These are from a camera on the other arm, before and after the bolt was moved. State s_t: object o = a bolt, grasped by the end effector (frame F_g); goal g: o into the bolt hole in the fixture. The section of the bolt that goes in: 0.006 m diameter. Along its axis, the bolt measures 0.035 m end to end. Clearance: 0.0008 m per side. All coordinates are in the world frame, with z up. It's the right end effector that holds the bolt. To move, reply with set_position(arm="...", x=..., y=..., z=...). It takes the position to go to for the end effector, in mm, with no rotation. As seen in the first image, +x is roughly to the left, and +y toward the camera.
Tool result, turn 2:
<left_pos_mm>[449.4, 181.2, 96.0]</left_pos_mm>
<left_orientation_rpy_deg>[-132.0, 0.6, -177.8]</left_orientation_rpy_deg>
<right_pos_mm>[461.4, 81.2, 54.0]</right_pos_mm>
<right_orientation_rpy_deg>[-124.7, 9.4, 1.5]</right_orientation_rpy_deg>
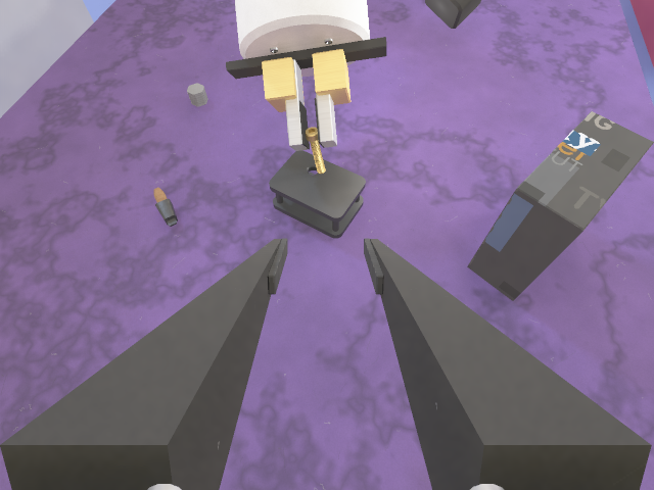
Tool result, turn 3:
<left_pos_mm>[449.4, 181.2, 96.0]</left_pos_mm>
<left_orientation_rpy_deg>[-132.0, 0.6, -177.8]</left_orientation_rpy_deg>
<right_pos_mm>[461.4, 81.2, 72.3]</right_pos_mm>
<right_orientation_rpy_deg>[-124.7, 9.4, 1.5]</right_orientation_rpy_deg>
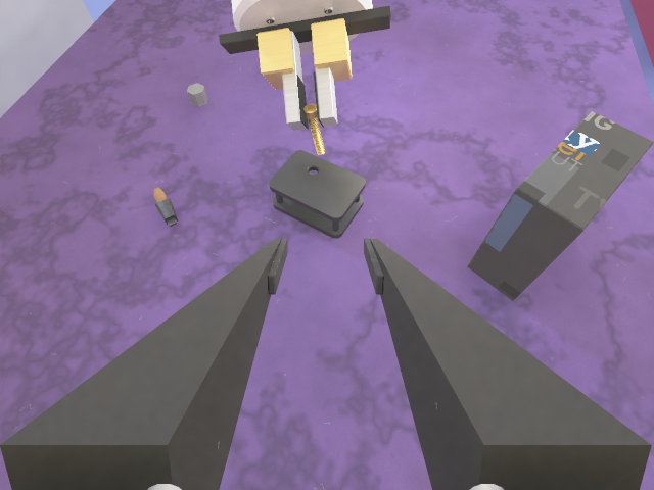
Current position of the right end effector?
[461.4, 81.2, 72.3]

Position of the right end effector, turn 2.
[461.4, 81.2, 54.0]

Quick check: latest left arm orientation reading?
[-132.0, 0.6, -177.8]
